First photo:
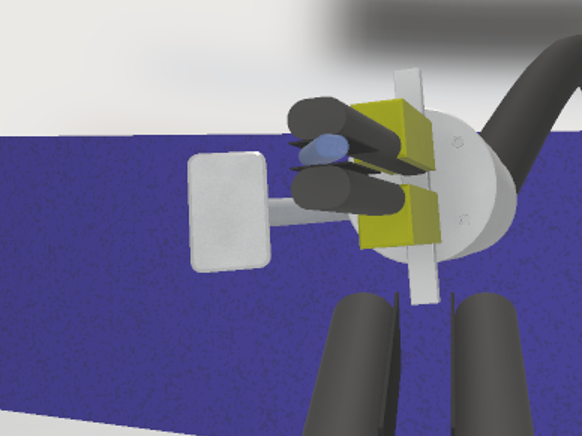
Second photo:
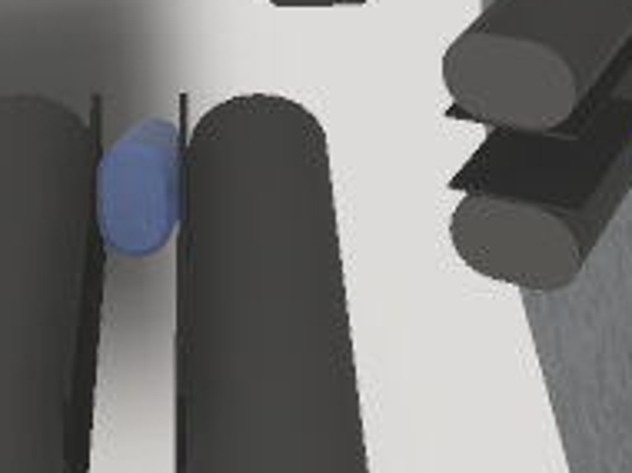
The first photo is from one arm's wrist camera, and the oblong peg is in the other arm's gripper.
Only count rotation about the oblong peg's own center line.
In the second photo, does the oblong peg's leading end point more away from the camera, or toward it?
Away

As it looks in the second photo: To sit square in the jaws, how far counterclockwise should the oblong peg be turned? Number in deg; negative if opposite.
-6.4
